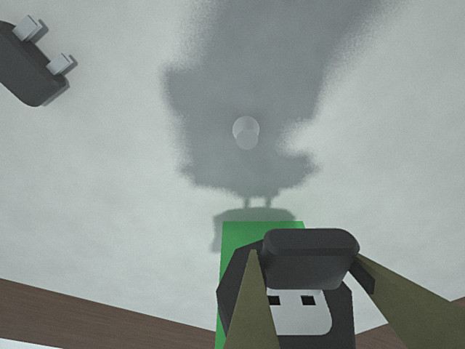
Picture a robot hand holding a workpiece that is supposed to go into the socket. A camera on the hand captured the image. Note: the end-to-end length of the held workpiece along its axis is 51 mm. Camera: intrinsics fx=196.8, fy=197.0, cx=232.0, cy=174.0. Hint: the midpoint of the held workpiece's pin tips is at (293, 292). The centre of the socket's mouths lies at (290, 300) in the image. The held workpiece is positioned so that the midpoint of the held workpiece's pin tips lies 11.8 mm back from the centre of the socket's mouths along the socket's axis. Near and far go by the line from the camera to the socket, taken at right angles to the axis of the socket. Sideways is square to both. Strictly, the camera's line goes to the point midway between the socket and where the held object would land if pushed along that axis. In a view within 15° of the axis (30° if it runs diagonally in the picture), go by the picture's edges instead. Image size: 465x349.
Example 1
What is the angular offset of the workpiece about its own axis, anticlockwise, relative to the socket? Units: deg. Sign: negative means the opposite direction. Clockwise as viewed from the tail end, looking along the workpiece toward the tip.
0
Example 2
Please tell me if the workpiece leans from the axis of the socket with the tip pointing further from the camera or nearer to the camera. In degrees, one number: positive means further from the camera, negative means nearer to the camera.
0
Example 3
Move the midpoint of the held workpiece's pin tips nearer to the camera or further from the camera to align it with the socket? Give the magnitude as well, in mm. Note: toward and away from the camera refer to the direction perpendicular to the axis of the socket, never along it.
Further, 0.6 mm
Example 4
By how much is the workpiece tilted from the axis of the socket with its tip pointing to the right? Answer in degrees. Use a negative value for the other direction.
0
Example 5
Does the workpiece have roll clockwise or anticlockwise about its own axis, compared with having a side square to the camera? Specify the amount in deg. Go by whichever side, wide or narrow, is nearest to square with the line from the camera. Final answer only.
Anticlockwise, 31°
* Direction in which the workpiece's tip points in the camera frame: [0.02, 0.82, 0.56]
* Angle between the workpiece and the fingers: 65°
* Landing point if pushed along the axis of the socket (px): (290, 301)
